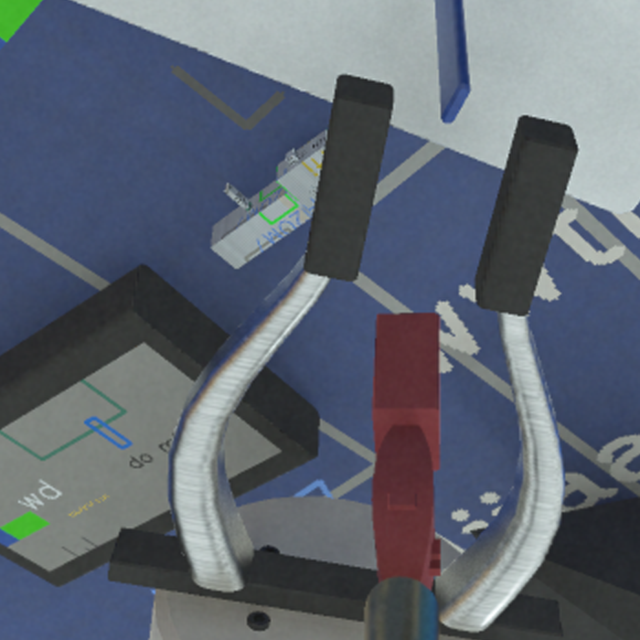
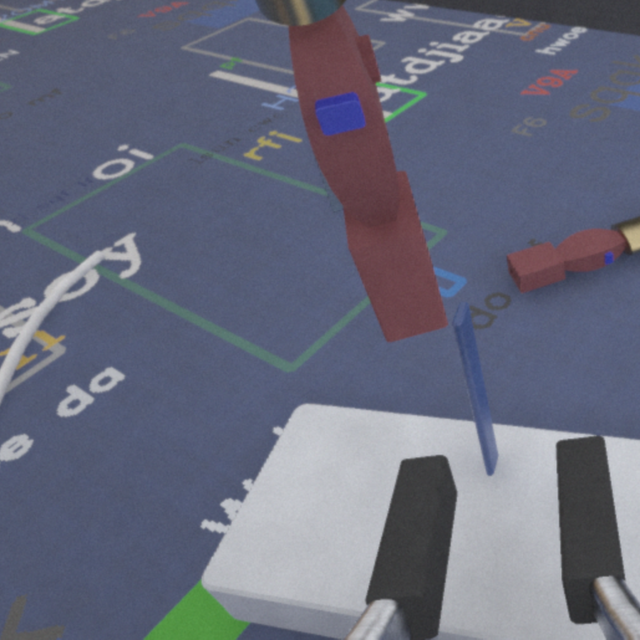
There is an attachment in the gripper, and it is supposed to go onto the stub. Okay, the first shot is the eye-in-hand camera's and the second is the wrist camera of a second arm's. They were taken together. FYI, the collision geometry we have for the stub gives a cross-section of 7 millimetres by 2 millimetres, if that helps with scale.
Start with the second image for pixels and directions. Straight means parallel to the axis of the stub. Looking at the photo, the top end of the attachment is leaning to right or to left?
left

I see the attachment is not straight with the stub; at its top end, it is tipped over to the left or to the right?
It is tipped to the left.

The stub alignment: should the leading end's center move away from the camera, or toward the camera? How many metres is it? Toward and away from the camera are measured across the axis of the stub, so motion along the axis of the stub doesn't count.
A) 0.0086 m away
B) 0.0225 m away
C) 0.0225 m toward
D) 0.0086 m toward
B

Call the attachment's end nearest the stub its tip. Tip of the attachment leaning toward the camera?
No

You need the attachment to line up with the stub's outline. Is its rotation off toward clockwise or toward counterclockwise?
It's off toward counterclockwise.

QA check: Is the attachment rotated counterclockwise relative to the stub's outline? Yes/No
Yes
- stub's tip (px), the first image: [455, 106]
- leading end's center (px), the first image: [409, 344]
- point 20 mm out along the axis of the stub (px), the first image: [461, 194]
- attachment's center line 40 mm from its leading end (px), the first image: [403, 586]
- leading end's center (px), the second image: [411, 302]
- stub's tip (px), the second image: [460, 312]
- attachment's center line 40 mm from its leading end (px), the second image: [317, 28]
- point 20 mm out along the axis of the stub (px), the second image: [442, 230]
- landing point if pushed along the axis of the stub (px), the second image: [440, 408]
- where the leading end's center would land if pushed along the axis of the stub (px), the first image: [406, 233]

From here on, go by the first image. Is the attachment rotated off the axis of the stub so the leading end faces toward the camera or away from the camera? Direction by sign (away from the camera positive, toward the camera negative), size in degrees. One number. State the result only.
-4

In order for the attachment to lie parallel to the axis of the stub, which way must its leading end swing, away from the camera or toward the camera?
away
